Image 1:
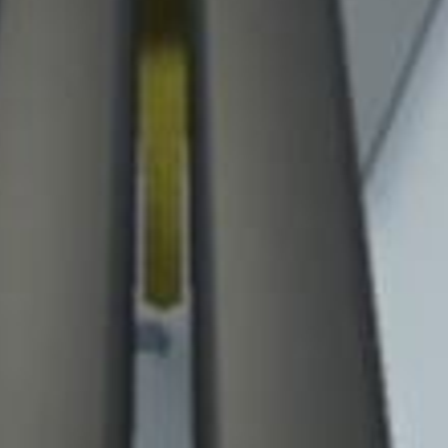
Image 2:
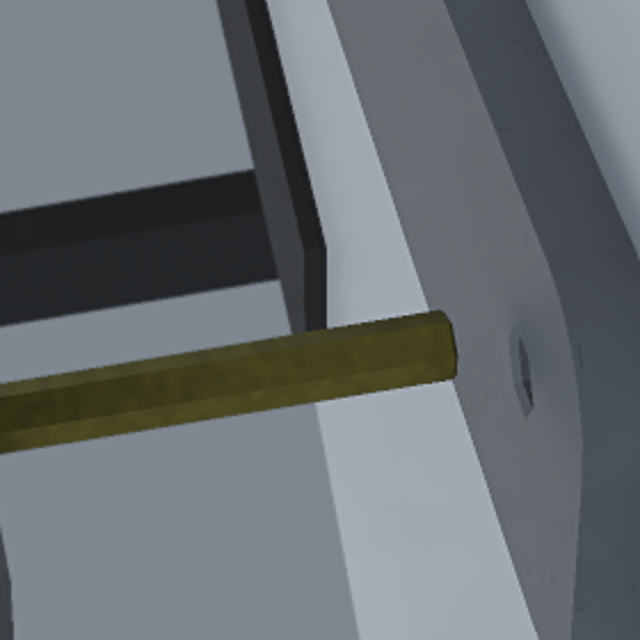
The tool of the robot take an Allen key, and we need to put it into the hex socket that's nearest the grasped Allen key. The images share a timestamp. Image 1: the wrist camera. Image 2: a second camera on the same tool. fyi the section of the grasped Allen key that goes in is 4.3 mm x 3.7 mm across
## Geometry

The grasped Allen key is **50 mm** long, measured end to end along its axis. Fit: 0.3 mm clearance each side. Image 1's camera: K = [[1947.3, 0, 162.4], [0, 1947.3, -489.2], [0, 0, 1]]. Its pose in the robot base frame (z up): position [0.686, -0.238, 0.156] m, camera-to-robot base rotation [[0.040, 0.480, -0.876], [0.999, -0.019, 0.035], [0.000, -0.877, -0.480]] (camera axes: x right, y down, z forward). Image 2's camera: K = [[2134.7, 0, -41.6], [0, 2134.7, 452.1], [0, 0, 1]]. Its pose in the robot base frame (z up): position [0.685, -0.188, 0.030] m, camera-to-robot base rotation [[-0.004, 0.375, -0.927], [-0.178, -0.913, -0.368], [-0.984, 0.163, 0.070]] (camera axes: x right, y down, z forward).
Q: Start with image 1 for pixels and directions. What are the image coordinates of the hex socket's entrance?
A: (144, 338)
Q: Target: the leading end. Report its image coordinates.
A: (162, 294)
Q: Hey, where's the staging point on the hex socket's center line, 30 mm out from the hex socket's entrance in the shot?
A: (143, 97)
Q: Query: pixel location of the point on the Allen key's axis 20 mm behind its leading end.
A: (162, 135)
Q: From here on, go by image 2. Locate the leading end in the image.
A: (451, 343)
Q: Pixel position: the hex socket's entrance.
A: (520, 371)
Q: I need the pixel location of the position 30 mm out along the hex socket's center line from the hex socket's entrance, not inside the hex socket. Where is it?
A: (16, 455)
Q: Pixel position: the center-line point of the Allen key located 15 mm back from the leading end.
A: (200, 385)
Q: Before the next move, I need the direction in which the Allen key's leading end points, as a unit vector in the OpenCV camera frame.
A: [0.98, -0.16, -0.07]
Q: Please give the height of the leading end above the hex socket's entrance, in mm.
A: 4
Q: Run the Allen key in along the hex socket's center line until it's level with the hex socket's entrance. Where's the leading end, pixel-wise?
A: (510, 333)
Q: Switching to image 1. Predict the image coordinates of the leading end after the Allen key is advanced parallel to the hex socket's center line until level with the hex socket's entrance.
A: (162, 320)
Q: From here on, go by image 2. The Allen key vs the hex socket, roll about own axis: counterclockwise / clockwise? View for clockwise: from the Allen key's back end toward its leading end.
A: Counterclockwise
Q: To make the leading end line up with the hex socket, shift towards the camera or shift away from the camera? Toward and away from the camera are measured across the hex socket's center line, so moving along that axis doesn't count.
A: Towards
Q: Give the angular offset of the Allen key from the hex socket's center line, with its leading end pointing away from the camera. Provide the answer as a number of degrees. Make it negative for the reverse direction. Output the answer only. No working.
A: 0
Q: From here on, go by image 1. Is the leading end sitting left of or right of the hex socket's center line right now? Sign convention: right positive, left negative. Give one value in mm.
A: 2
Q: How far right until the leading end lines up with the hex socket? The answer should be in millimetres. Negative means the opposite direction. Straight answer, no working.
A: -2
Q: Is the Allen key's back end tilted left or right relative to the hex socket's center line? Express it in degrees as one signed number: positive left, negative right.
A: 0
